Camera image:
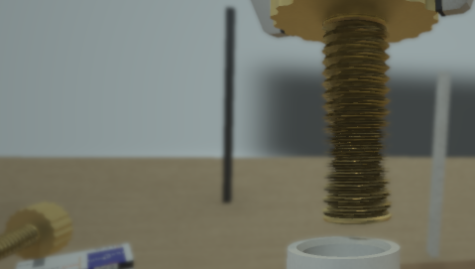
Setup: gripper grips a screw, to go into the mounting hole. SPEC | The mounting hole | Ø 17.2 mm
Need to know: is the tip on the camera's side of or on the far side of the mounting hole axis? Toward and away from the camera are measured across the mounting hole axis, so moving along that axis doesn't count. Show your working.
Tip at [357, 219], mounting hole at [344, 246]
Gap along the axis ≈ 4.8 mm
Pushed straight in, it lands at [356, 241]
Its miss has a component of 4.6 px away from the camera
Scale that way ≈ 0.93 px/mm
Offset = 4.6 / 0.93 = 4.9 mm
Answer: far side
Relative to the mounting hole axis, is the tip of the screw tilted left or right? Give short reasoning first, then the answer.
Tip at [357, 219]
30 mm back along its center line: [356, 85]
If it were straight, that would be at [359, 85]
The difference has a component of 3.5 px left
At about 4.35 px/mm, that's 3.5 / 4.35 = 0.8 mm
Its back end leans asin(0.8 / 30) = 2° that way, so its tip points right
Answer: right
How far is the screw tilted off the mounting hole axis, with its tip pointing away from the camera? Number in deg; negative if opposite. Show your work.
If it were straight, the screw would be seen about 82° from end-on
It's seen about 81° from end-on
Its back end leans 82 - 81 = 1° towards the camera, so its tip points away from the camera
Answer: 1
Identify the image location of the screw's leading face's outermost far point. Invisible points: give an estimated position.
[356, 213]
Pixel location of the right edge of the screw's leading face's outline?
[389, 218]
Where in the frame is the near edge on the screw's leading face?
[357, 224]
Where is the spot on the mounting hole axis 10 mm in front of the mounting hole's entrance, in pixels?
[345, 196]
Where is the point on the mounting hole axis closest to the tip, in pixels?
[344, 222]
